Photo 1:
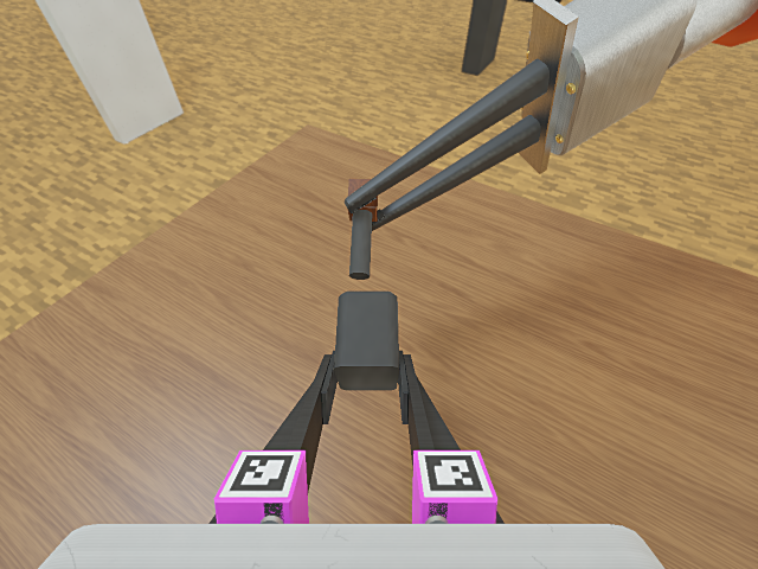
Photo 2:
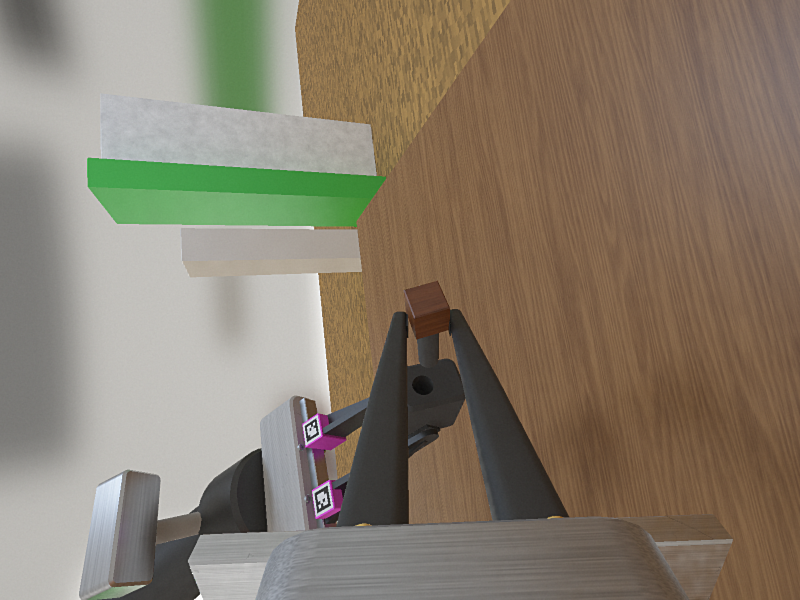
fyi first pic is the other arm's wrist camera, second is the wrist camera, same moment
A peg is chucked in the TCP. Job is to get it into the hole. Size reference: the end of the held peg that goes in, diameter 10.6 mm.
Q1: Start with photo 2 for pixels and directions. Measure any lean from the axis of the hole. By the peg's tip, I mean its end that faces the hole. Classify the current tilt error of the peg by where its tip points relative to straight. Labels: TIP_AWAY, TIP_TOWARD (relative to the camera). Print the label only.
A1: TIP_AWAY
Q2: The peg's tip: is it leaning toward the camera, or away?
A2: away
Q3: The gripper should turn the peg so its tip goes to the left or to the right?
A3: So the tip goes to the left.
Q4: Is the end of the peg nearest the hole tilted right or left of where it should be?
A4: right
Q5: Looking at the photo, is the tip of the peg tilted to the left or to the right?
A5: To the right.
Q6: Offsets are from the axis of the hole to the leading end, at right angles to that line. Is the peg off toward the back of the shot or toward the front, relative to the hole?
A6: Toward the back
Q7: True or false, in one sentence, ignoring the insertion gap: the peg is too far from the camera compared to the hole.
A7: True, it is too far from the camera.
